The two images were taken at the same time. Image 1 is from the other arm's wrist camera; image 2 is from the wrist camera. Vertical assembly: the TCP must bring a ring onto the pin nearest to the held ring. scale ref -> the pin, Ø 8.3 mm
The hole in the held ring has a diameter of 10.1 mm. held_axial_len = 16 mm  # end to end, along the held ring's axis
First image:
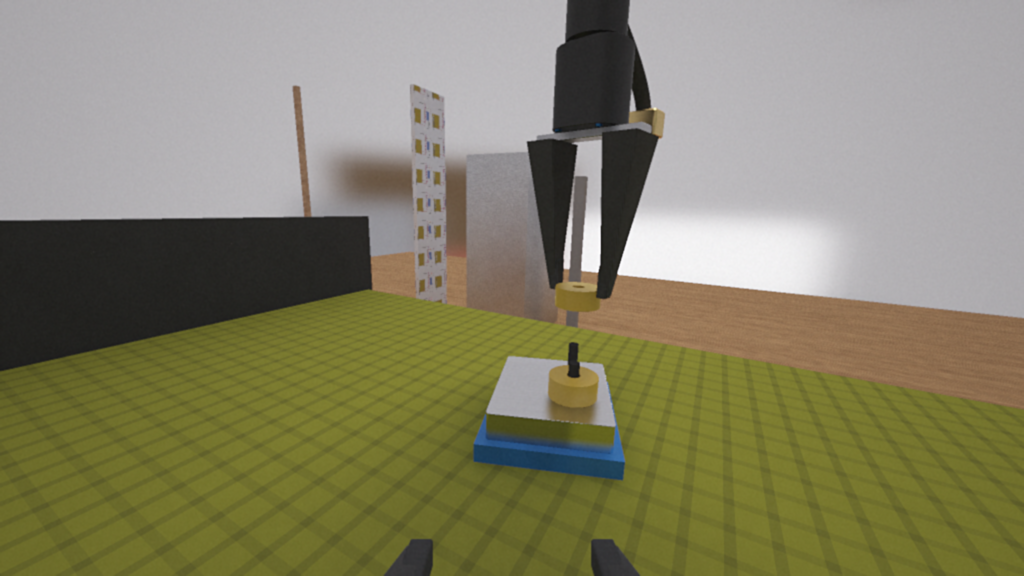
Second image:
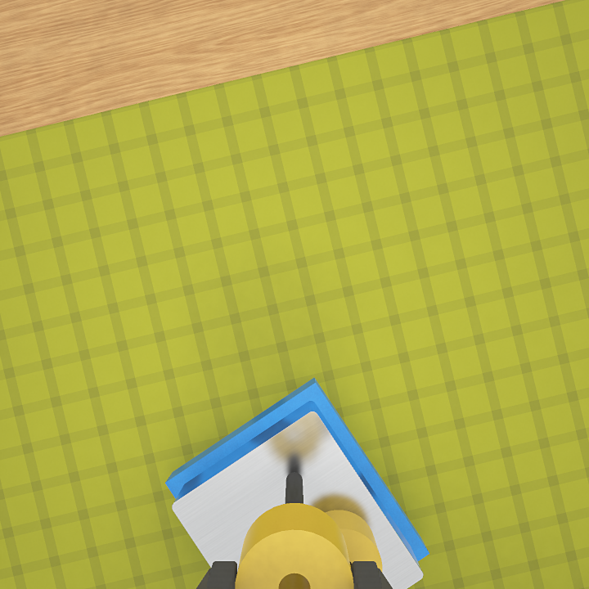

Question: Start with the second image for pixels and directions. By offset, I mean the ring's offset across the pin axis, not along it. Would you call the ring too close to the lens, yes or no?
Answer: Yes
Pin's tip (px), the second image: (294, 508)
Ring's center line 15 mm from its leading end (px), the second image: (294, 586)
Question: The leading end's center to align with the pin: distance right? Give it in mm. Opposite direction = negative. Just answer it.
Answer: -0.1
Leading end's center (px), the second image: (294, 555)
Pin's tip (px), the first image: (573, 343)
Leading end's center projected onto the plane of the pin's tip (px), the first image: (574, 343)
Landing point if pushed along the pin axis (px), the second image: (294, 505)
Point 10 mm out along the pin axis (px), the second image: (294, 521)
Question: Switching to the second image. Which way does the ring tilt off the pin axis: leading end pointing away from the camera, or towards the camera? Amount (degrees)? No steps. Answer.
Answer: 0°
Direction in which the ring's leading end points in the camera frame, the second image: [0.00, 0.00, 1.00]
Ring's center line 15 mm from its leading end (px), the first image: (578, 288)
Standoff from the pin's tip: 33.0 mm
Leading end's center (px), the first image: (577, 305)
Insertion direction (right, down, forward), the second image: [0.00, 0.00, 1.00]
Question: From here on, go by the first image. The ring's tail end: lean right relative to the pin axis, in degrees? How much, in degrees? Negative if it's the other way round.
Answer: 0
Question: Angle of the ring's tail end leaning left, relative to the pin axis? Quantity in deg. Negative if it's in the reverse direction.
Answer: 0
